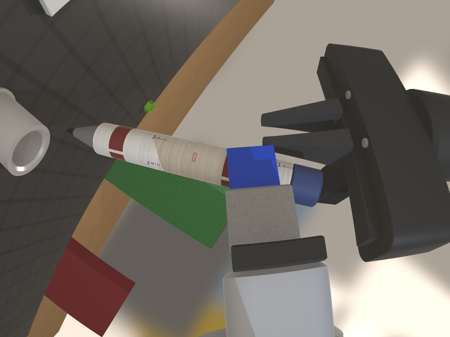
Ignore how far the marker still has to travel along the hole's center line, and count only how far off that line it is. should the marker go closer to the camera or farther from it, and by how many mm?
closer to the camera, 20.3 mm
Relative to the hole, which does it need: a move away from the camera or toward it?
toward
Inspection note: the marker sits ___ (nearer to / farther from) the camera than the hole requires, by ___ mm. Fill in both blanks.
Farther from, 20.3 mm
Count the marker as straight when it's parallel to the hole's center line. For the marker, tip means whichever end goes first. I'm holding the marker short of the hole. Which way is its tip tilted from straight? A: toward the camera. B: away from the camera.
B
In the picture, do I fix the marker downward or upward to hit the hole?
Fix it downward in the picture.
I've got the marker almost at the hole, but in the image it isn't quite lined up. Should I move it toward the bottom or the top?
bottom
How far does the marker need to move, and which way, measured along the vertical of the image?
23.6 mm toward the bottom
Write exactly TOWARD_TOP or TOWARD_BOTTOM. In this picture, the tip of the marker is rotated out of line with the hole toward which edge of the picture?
TOWARD_BOTTOM
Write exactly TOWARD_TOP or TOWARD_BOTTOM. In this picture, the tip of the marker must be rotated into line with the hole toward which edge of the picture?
TOWARD_TOP
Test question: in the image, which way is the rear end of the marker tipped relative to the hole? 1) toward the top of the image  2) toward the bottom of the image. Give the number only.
1
